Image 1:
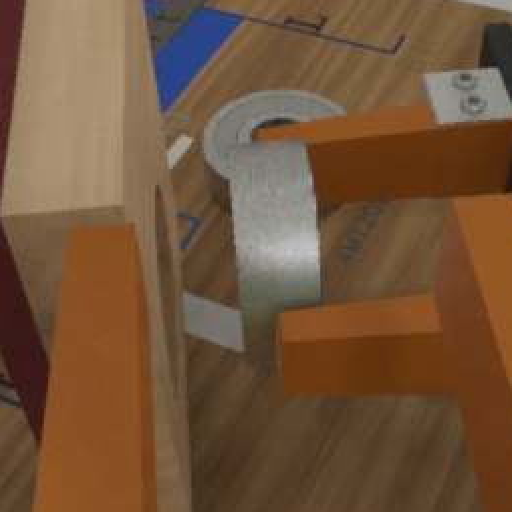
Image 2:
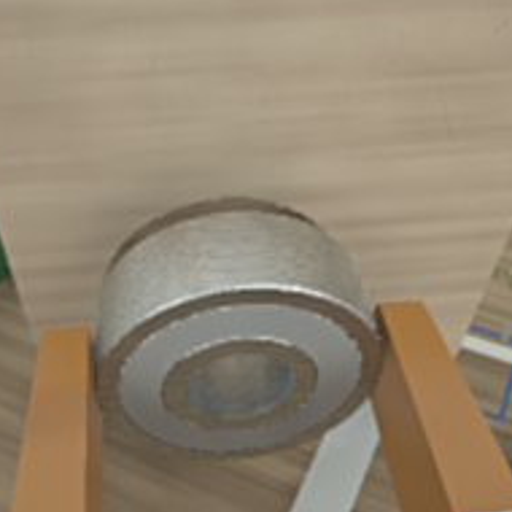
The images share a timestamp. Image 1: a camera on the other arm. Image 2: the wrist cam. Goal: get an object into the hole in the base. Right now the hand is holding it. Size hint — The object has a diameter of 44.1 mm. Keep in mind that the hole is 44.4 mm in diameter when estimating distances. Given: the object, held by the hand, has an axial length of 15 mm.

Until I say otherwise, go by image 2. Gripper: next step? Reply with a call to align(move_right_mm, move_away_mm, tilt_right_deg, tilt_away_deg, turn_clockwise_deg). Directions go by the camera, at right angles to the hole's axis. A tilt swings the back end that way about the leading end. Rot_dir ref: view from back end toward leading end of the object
align(-0.5, 10.1, 0, -1, 0)
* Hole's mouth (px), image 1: (169, 296)
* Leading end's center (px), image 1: (236, 258)
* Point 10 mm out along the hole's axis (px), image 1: (217, 291)
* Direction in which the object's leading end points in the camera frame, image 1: [-1.00, 0.09, -0.01]
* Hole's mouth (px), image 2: (223, 296)
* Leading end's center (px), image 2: (229, 317)
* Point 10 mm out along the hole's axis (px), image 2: (229, 336)
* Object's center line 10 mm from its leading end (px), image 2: (236, 364)
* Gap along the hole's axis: 14.5 mm
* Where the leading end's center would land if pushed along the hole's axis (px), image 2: (219, 257)
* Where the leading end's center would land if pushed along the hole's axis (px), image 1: (163, 265)

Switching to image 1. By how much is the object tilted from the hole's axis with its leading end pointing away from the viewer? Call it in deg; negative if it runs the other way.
0
